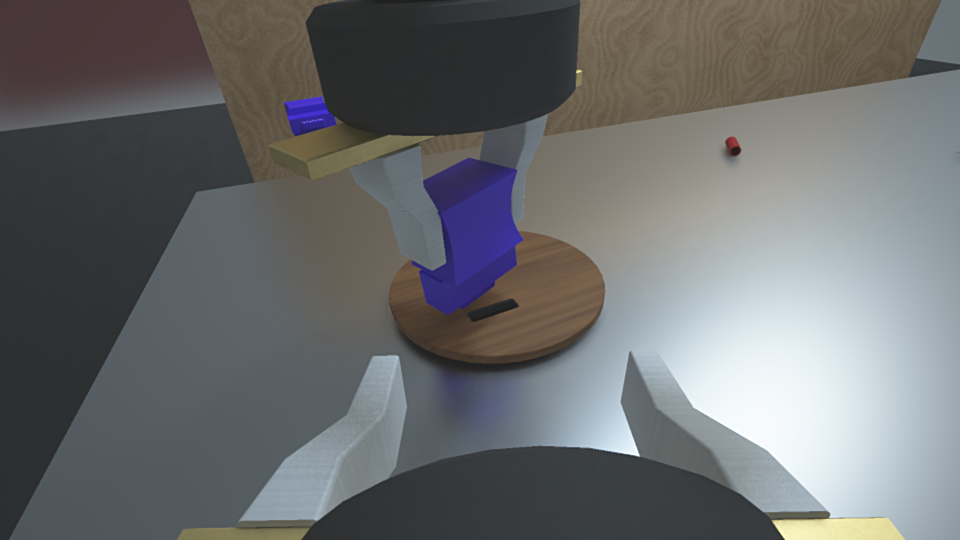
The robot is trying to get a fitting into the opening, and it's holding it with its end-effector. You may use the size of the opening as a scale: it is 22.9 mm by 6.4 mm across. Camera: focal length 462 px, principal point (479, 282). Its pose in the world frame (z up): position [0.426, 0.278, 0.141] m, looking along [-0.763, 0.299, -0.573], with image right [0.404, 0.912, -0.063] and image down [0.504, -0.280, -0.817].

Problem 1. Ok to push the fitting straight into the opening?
No. Swing the fitting's top 3.7° right, pivoting on its tip. Roll it 21.6° clockwise, as seen from its top. Move the fitting 8 mm right and 3 mm to the near side. Then push it straight in.

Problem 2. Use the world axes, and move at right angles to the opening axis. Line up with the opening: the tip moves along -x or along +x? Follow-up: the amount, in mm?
+x, 6 mm

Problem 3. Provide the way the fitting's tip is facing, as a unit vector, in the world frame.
[0.00, 0.07, -1.00]

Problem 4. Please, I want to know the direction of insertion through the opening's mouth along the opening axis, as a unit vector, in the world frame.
[0.00, 0.00, -1.00]
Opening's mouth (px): (492, 309)
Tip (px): (475, 295)
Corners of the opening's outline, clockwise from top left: (467, 313), (511, 299), (517, 306), (473, 321)
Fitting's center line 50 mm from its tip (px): (458, 197)
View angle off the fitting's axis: 52.3°
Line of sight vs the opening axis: 51.6°
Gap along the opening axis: 7 mm
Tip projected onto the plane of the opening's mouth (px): (476, 307)
